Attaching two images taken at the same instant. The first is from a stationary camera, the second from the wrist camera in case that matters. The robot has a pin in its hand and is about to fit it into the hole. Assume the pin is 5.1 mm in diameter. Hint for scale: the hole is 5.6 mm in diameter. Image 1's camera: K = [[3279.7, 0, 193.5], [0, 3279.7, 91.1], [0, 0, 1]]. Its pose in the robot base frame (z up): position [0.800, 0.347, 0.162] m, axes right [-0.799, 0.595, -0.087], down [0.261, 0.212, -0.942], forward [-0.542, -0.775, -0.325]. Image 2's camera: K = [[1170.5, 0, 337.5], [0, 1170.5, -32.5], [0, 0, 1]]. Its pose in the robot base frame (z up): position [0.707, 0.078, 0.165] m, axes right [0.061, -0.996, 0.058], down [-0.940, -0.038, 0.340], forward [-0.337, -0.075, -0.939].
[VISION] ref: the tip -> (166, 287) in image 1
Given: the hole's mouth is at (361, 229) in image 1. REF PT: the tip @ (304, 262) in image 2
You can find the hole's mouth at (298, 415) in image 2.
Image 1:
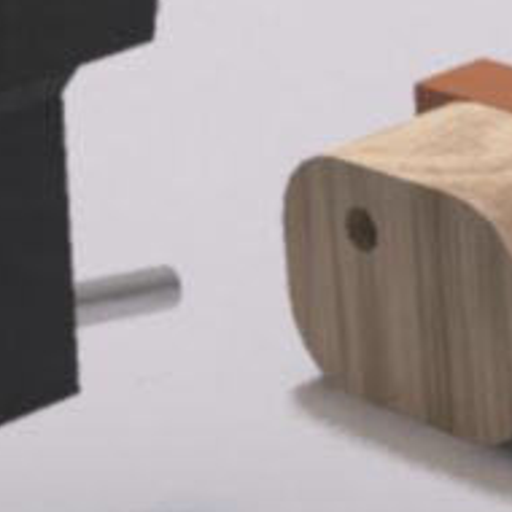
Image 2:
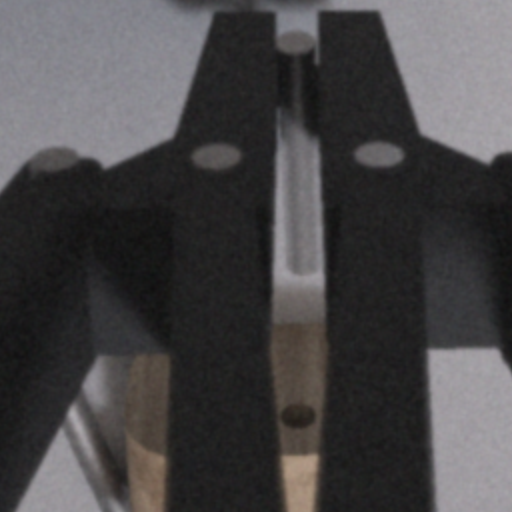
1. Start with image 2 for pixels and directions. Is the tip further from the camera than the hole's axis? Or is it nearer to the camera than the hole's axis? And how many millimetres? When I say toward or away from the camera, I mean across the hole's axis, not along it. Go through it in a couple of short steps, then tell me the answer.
Image 2: tip at (304, 262), hole at (298, 415)
Image 1: tip at (166, 287), hole at (361, 229)
Let g be the gap along the axis, d the offset away from image 2's camera, and s the offset to the right in image 2
s ≈ 1.0 mm
In image 2 it looks 20.0 mm out along the axis: 0.76 g + 0.65 d = 20.0
In image 1 it looks -2.1 mm across the axis (down is positive): 0.87 d - 0.49 s = -2.1
Solving: g = 27.9 mm, d = -1.9 mm
Answer: 1.9 mm nearer
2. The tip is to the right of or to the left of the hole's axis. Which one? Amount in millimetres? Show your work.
Tip at (304, 262), hole at (298, 415)
Gap along the axis ≈ 28.1 mm
Pushed straight in, it lands at (304, 424)
Its miss has a component of 6.6 px to the right
Scale that way ≈ 6.7 px/mm
Offset = 6.6 / 6.7 = 1.0 mm
Answer: 1.0 mm right
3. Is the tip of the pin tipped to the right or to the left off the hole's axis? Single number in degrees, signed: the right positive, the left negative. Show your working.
Tip at (304, 262)
30 mm back along its center line: (297, 88)
If it were straight, that would be at (303, 68)
The difference has a component of 5.8 px to the left
At about 7.72 px/mm, that's 5.8 / 7.72 = 0.8 mm
Its tail end leans asin(0.8 / 30) = 2° that way, so its tip points to the right
Answer: 2
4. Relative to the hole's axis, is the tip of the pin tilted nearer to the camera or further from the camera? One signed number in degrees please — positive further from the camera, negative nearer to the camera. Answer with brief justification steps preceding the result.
If it were straight, the pin would be seen about 56° from end-on
It's seen about 46° from end-on
Its tail end leans 56 - 46 = 10° nearer to the camera, so its tip points further from the camera
Answer: 10
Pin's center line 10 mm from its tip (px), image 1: (97, 301)
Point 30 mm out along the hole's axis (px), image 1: (160, 310)
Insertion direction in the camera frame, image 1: [0.76, -0.27, 0.58]
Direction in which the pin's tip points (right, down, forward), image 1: [0.75, -0.11, 0.65]
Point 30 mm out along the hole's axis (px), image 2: (296, 244)
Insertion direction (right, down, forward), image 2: [-0.01, 0.94, 0.34]
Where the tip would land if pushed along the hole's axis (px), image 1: (354, 212)
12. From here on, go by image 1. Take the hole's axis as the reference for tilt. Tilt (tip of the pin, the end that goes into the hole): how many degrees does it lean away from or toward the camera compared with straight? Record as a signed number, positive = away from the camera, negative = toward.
6°
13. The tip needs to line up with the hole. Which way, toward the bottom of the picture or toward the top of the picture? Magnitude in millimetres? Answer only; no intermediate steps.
2.1 mm down
